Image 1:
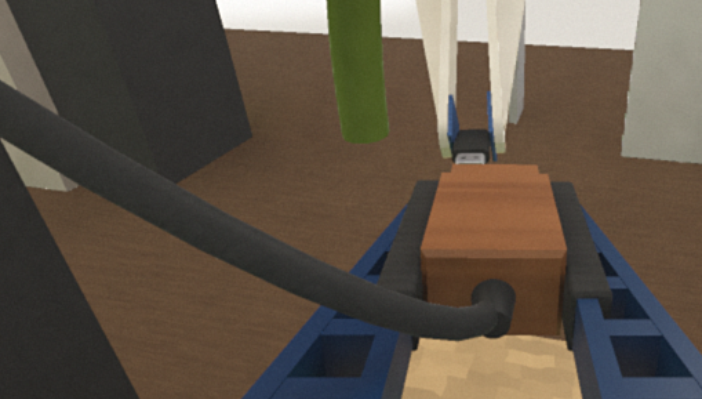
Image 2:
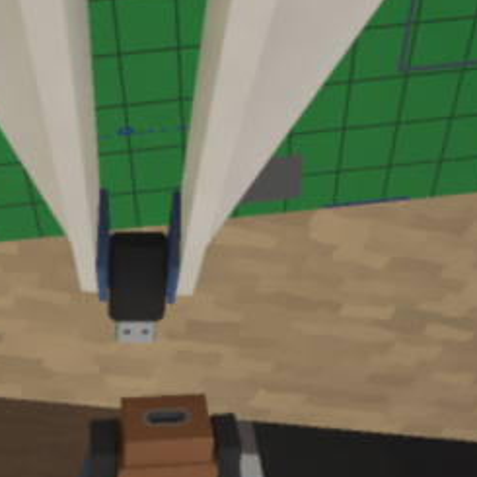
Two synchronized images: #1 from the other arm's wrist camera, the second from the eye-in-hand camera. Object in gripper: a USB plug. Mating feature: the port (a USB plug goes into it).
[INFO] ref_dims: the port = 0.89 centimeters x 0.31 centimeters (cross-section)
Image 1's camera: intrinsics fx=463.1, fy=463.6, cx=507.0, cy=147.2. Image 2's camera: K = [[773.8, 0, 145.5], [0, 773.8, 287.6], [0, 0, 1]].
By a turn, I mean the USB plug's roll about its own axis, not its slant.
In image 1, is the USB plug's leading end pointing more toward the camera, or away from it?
Toward

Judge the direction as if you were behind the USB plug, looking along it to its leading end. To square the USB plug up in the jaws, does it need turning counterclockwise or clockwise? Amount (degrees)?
4° clockwise
